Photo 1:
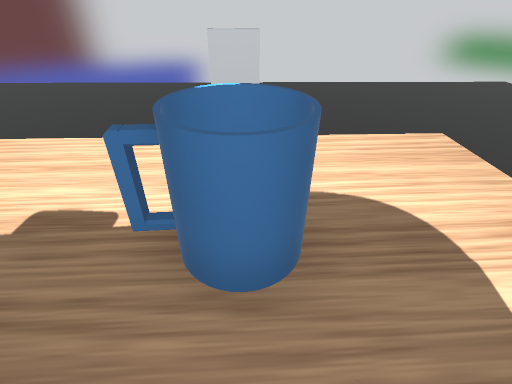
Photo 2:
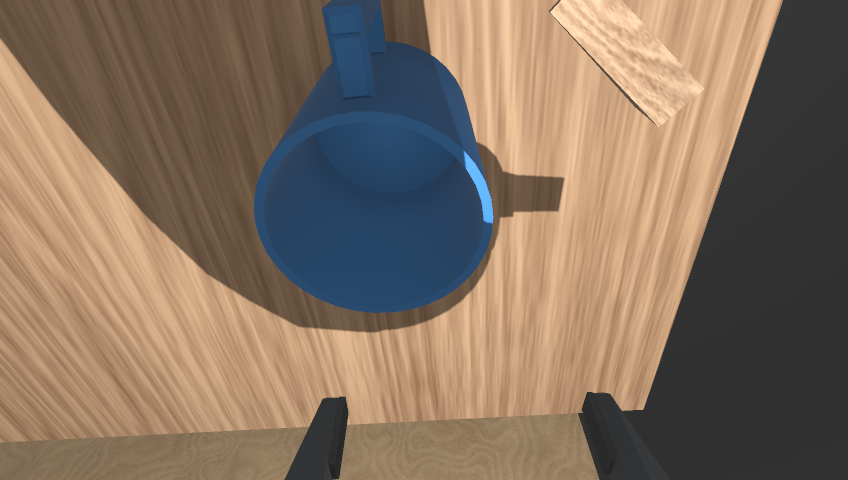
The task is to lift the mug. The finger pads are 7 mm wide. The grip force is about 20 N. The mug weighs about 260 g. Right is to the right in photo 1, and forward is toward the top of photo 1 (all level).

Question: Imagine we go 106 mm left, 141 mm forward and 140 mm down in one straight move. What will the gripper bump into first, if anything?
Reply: Nothing
